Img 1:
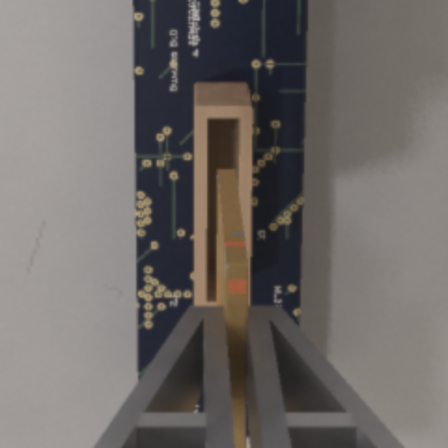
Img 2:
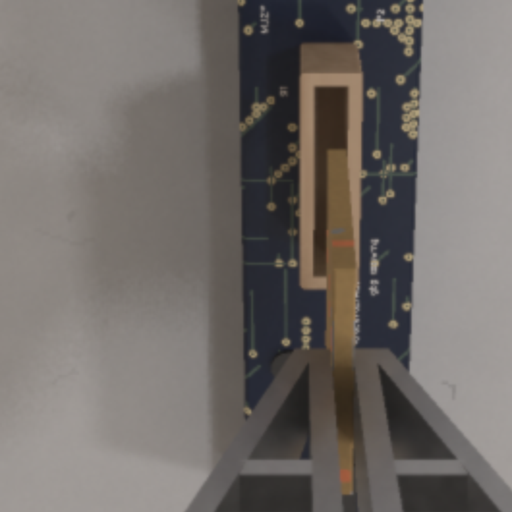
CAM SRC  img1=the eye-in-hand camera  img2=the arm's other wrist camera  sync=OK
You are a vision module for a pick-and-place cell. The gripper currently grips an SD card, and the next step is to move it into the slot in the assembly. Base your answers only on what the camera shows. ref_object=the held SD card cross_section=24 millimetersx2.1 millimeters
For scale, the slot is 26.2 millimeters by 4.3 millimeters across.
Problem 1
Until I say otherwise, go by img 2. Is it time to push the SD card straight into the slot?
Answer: Yes. It's lined up and straight, so guide it straight in.
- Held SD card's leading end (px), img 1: (225, 263)
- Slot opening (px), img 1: (222, 211)
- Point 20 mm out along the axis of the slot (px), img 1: (226, 263)
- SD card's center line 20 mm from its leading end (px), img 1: (231, 330)
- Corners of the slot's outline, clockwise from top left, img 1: (207, 117), (239, 117), (237, 301), (206, 301)
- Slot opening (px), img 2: (330, 184)
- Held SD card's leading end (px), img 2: (335, 247)
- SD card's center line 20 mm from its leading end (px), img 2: (340, 327)
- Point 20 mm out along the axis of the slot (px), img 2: (334, 247)
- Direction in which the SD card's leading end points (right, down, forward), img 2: [0.01, -0.38, 0.92]
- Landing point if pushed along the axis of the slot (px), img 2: (331, 184)
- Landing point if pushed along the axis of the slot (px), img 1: (221, 211)
